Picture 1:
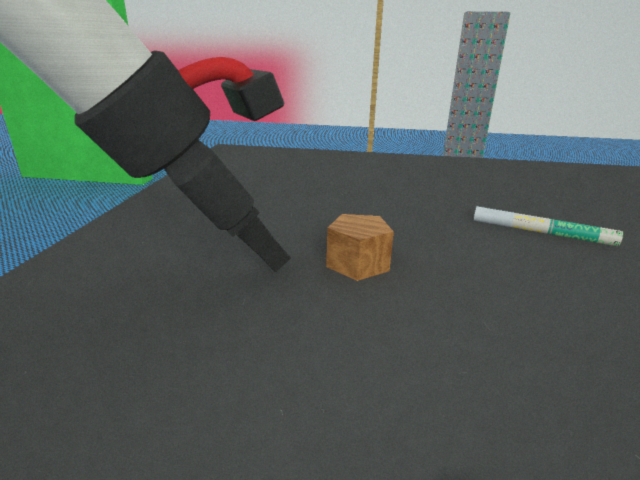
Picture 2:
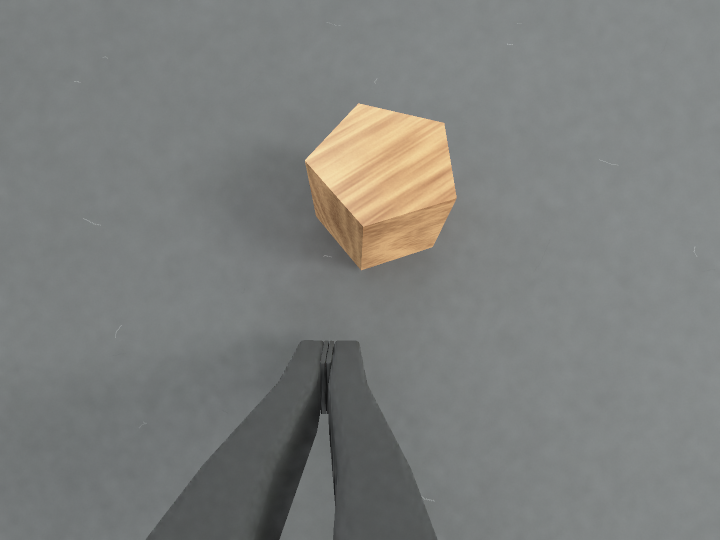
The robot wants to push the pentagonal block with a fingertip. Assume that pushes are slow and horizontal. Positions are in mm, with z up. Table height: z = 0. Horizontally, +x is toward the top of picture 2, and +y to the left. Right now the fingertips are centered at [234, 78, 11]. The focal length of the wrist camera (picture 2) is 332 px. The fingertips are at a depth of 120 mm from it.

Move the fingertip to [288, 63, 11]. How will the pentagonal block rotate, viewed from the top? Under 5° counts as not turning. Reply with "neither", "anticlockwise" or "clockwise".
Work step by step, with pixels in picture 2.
The push goes from [329, 363] to [369, 233].
In picture 2, it goes mostly up.
The center of mass is at [381, 190]. Projected to the push's height, it's at [380, 201].
The push's line passes through the center of mass.
Pushing up, through the center of mass, slides it with almost no turn.
Answer: neither
